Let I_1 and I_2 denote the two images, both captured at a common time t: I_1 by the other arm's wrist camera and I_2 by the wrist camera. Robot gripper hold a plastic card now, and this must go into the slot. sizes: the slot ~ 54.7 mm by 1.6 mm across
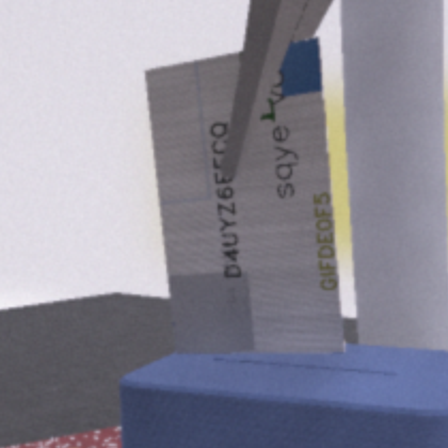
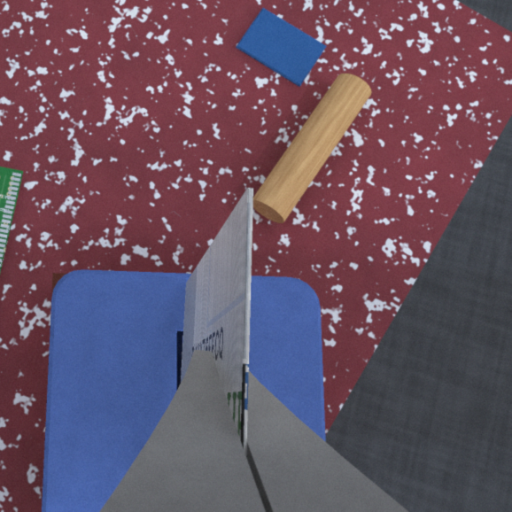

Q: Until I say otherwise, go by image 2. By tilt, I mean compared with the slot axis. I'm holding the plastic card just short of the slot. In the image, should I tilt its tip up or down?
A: Up

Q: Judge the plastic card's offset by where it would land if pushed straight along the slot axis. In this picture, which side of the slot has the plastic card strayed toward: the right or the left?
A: It has strayed toward the right.

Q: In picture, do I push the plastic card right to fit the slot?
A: No

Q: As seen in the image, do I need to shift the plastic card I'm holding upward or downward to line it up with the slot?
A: downward

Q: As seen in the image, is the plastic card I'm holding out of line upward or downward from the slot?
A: upward

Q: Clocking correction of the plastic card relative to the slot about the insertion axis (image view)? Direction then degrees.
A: CCW 4 deg

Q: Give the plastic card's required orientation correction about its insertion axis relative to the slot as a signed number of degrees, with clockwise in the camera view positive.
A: -4°

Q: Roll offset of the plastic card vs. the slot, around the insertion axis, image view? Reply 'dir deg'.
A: cw 4
